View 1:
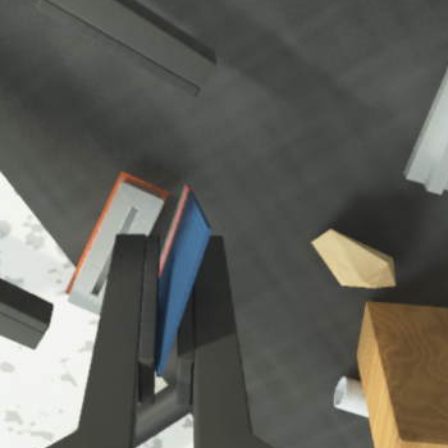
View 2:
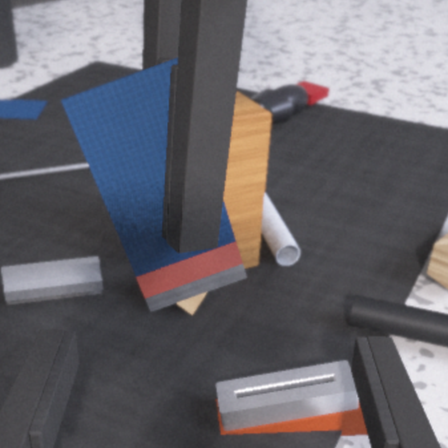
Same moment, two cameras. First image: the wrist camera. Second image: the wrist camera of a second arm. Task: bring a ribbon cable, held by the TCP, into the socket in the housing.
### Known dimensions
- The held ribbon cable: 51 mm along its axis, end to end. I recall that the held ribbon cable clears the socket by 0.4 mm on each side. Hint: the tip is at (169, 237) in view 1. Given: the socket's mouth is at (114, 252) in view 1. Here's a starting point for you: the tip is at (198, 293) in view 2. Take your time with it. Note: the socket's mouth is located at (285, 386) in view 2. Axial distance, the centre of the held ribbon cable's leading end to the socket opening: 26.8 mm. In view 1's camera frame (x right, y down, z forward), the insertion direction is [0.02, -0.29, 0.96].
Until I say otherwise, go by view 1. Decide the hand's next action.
Swing the ribbon cable's back end 6.9 degrees to the far side, pivoting on its tip. Turn it 6.5 degrees clockwise, as seen from its back end. Shift the ribbon cable 12 mm left and 14 mm to the far side. Then guide it straight in.

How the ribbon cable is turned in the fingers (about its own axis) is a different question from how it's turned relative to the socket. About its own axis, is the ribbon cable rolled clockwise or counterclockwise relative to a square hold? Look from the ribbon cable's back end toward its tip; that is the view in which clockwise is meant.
Clockwise
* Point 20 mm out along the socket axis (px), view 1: (108, 281)
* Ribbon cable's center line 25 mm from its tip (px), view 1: (175, 264)
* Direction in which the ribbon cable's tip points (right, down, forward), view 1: [-0.02, -0.18, 0.98]
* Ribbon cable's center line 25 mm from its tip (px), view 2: (164, 200)
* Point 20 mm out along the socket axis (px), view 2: (277, 322)
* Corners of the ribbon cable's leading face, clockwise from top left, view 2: (150, 309), (246, 275), (247, 277), (150, 311)
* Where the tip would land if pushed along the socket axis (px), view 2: (215, 378)
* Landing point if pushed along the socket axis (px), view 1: (170, 203)
